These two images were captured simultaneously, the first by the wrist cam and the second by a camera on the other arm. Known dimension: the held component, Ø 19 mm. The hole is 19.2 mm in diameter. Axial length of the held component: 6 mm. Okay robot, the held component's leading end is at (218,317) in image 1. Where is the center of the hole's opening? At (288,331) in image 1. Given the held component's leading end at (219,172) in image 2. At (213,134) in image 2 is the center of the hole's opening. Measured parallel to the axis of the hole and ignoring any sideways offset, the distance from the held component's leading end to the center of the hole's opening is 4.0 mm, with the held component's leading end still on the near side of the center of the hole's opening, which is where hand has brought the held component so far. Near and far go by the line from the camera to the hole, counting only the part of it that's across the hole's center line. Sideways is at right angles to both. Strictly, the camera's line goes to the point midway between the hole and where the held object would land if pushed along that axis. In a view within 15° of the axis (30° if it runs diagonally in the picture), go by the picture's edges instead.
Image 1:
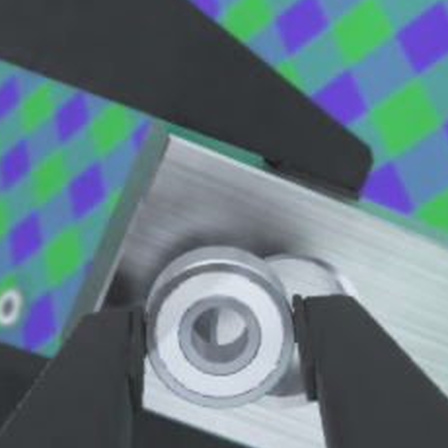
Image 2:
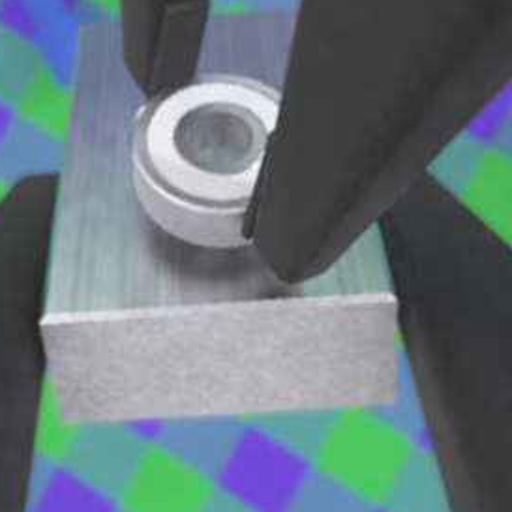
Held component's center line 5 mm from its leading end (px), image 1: (219,332)
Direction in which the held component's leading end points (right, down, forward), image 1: [0.05, -0.06, 1.00]
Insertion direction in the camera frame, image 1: [-0.13, -0.06, 0.99]
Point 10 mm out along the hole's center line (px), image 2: (207,68)
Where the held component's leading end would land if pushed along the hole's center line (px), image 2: (222,199)
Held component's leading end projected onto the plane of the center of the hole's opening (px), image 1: (213,306)
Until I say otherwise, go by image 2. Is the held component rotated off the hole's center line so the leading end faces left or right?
Left
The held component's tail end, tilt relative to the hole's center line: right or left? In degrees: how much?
Right, 3.9 deg
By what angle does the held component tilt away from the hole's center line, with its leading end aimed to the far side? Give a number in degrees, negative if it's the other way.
9.0
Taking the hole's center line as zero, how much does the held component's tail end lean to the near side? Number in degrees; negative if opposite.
9.0
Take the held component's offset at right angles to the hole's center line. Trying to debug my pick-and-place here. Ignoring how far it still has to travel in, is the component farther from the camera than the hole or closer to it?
Closer
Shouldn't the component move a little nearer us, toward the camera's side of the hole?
No
